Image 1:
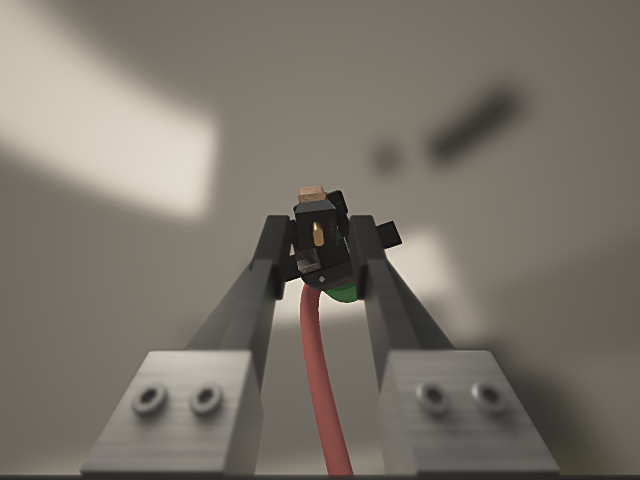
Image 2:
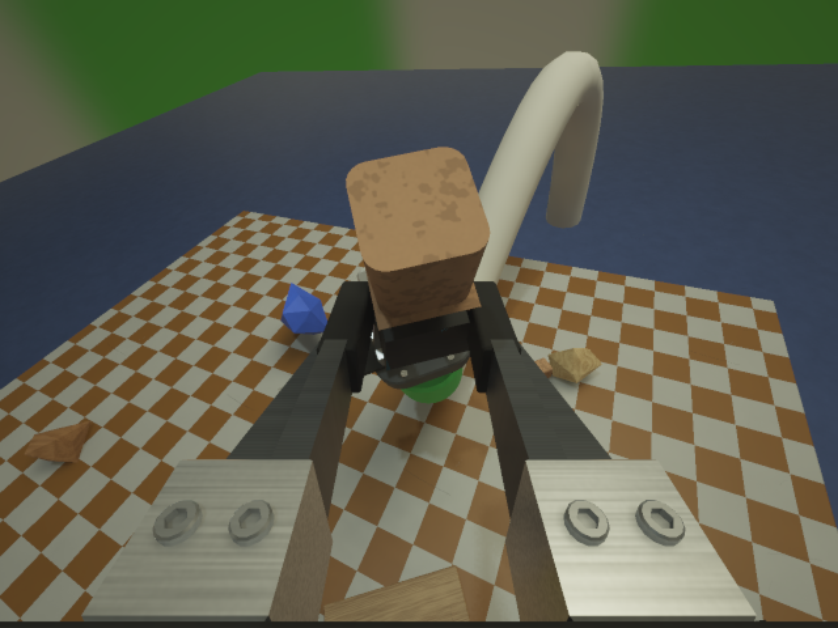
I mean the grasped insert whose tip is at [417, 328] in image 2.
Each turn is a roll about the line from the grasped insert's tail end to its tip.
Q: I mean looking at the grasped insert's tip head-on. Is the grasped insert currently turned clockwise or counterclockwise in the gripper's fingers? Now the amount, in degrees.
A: clockwise, 13.7°
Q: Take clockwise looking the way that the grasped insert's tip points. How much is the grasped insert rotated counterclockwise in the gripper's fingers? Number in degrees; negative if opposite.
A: +13.7
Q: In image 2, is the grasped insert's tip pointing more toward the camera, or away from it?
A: away
